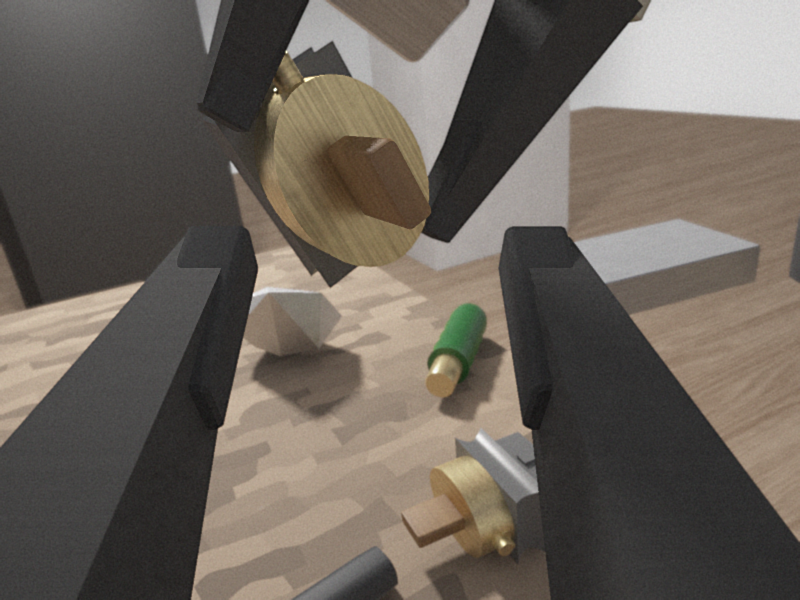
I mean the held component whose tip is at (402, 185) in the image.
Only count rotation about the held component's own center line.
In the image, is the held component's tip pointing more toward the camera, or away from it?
Toward

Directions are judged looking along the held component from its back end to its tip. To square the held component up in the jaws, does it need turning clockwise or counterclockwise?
Clockwise

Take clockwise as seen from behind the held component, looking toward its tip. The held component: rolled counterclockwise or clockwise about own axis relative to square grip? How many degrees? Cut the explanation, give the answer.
Counterclockwise, 29°

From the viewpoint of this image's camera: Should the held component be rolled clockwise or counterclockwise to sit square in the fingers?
Counterclockwise
